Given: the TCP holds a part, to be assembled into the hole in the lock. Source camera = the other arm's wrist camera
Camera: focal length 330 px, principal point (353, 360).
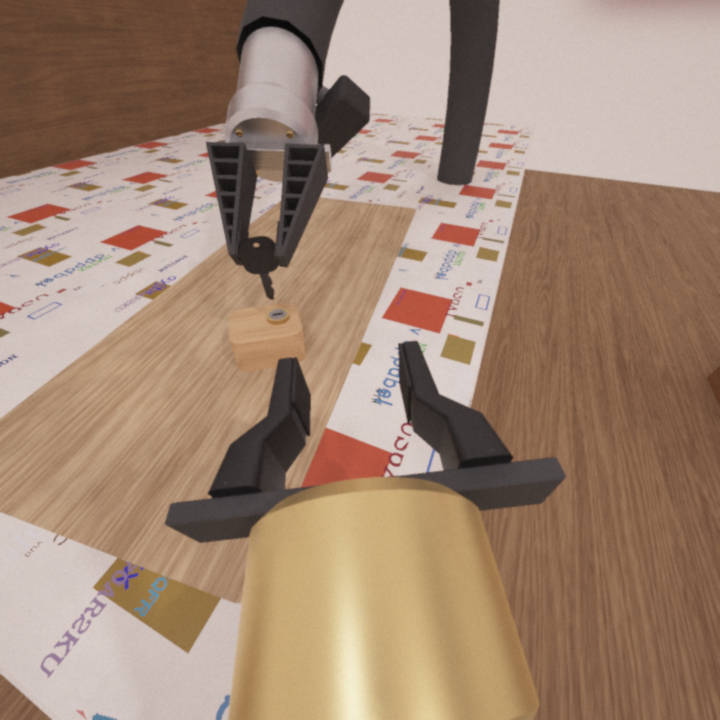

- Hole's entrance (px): (277, 314)
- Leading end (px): (272, 298)
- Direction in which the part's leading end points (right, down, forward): [0.08, 0.71, 0.70]
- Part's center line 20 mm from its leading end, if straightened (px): (268, 274)
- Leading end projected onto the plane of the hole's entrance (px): (275, 314)

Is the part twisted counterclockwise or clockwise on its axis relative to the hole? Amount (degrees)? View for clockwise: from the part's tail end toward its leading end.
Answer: Unclear from this view: somewhere between 33° clockwise and 7° counterclockwise. A closer look or another angle would help.

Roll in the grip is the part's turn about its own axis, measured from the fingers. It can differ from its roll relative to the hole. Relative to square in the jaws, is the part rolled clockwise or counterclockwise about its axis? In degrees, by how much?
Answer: Unclear from this view: somewhere between 5° clockwise and 36° counterclockwise. A closer look or another angle would help.

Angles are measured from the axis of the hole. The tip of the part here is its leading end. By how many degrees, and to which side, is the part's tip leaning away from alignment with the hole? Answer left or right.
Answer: 5 degrees, right

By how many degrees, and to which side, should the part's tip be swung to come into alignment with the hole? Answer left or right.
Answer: 5 degrees, left
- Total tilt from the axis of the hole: 5°
